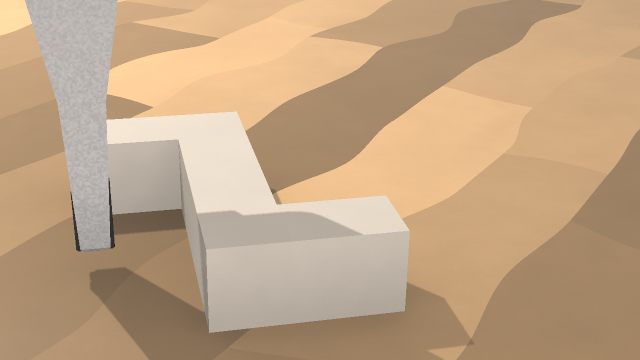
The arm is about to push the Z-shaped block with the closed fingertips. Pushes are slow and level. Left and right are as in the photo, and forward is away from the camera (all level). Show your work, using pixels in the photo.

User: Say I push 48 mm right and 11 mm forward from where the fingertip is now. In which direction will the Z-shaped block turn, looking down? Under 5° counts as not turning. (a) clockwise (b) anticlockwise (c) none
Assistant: Center of mass: [224, 206]
Path: [95, 241] to [234, 229]
Looking along the push, its line passes 11 mm right of the center of mass.
Pushing on the right turns it counterclockwise.
Answer: b
